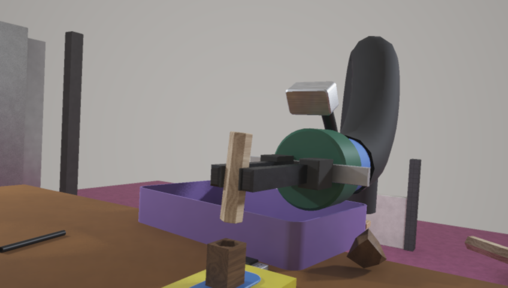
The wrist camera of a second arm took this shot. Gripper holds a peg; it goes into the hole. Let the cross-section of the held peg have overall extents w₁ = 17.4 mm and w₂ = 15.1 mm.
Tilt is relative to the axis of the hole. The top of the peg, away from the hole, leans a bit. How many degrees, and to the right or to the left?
3.7° to the right
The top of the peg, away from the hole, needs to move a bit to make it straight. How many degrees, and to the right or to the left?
3.7° to the left
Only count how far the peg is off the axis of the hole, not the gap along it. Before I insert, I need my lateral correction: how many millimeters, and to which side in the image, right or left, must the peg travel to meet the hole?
2.0 mm, left
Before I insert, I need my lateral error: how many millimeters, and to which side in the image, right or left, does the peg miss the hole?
2.0 mm, right
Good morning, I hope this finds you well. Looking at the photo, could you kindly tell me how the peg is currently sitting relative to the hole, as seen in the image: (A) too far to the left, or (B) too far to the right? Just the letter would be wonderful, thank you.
B
